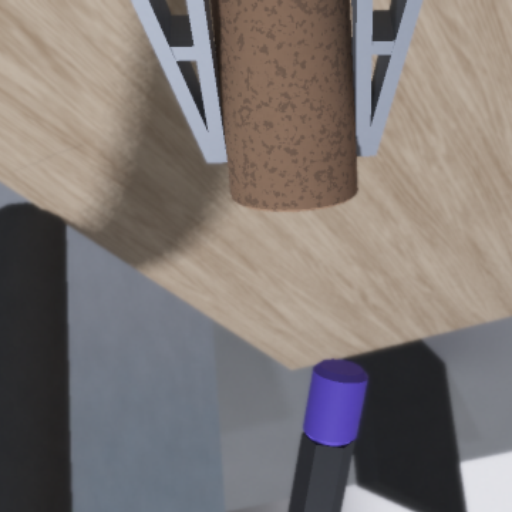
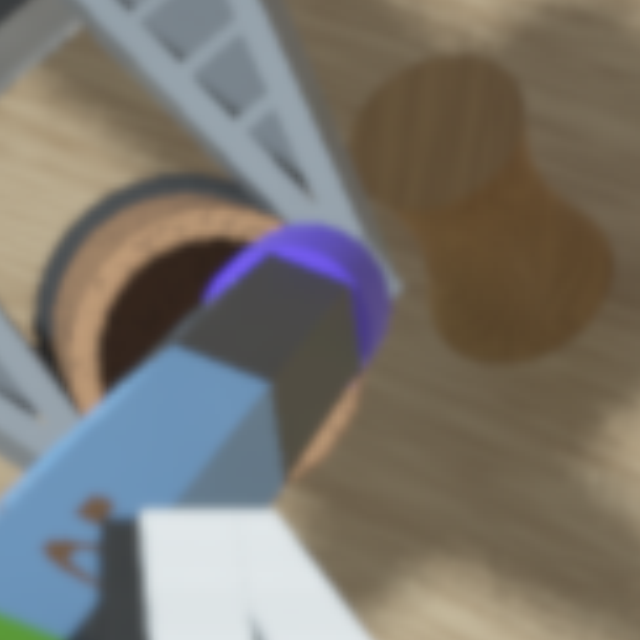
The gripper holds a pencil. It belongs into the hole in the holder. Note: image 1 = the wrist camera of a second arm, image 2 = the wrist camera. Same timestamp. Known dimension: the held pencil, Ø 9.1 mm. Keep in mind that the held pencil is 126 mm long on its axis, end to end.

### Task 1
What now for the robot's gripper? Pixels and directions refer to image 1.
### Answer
Tilt the pencil's rear end 13 degrees to the right and 5 degrees further from the camera, pivoting on its leading end. Shift the pencil 5.5 mm to the left and 2.2 mm further from the camera. Then slide it straight in.
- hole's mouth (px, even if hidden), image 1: [295, 194]
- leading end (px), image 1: [341, 366]
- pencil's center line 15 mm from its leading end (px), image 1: [326, 449]
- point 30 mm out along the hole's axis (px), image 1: [308, 372]
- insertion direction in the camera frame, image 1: [-0.01, -0.89, -0.45]
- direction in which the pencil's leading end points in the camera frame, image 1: [0.20, -0.92, -0.34]
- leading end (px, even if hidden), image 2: [310, 302]
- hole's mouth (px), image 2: [218, 358]
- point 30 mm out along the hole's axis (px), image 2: [263, 399]
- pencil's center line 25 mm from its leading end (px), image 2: [250, 373]
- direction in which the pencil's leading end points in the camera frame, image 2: [0.22, -0.28, 0.93]
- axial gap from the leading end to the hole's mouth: 28.2 mm
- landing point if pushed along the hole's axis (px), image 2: [262, 275]
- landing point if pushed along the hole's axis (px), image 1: [332, 197]
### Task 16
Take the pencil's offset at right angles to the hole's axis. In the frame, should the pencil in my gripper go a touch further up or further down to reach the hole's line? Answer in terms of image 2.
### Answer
down
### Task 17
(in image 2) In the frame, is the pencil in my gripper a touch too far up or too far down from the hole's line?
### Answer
up
